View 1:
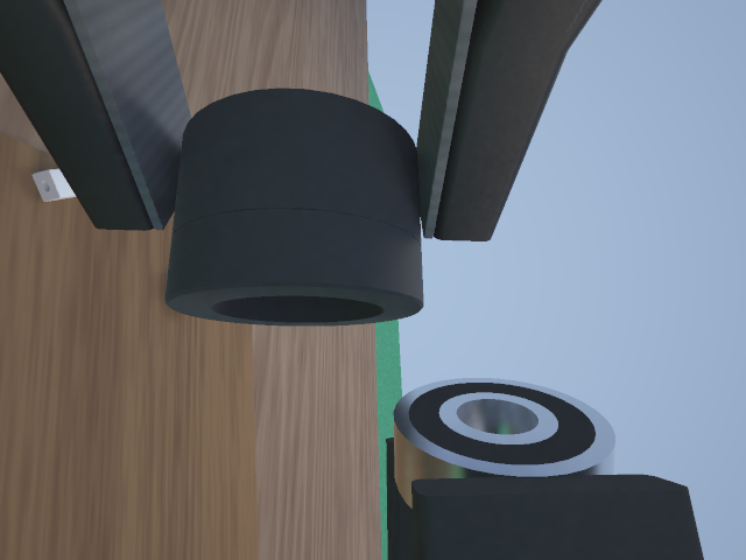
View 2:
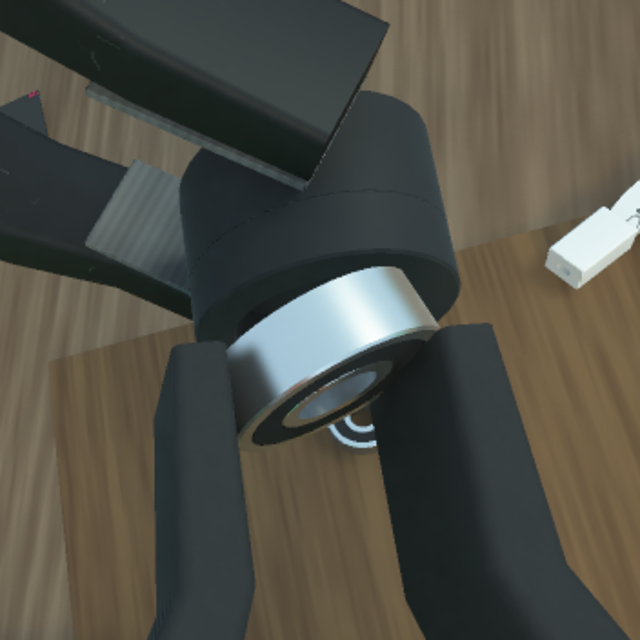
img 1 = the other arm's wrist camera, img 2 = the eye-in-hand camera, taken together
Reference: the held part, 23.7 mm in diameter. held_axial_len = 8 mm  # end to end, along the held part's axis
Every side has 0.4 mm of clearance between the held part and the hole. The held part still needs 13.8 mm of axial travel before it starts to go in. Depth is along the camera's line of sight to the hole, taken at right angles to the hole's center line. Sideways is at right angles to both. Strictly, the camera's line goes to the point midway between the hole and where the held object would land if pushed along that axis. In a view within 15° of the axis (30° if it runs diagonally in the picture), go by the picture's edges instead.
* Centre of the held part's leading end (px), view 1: (496,415)
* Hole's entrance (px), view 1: (300,311)
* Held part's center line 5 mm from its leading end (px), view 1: (495,456)
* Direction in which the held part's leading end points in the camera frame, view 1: [-0.02, -0.99, -0.12]
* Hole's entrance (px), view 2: (322,321)
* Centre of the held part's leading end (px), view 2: (302,338)
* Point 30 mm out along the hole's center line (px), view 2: (357,526)
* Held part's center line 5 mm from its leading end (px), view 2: (325,376)
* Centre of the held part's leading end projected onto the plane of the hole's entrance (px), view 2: (285,229)
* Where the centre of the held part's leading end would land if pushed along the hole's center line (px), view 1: (487,297)
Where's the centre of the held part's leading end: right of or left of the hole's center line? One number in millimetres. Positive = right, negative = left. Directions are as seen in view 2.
-2.7
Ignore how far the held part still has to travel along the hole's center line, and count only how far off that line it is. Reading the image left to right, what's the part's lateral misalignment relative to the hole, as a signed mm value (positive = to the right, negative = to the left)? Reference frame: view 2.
-2.7 mm
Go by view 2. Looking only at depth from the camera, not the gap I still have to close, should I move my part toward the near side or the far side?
Toward the far side.
